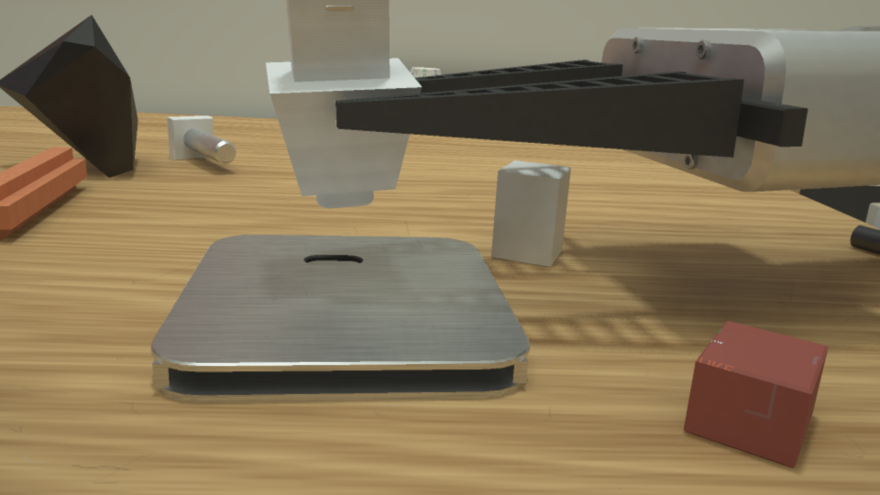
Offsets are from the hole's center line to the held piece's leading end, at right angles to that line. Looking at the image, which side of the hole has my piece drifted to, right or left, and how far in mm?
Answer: Right, 3.1 mm
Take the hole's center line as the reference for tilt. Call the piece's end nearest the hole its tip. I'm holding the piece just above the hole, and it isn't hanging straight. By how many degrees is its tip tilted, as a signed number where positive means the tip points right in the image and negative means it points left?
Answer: 3°
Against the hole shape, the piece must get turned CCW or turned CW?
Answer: CW
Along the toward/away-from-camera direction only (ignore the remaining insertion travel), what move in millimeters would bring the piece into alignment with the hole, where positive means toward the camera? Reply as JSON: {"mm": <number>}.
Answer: {"mm": -4.6}
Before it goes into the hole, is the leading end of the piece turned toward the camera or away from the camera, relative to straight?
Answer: away
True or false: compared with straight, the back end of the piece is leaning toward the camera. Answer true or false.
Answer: true
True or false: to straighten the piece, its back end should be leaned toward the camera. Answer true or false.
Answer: false
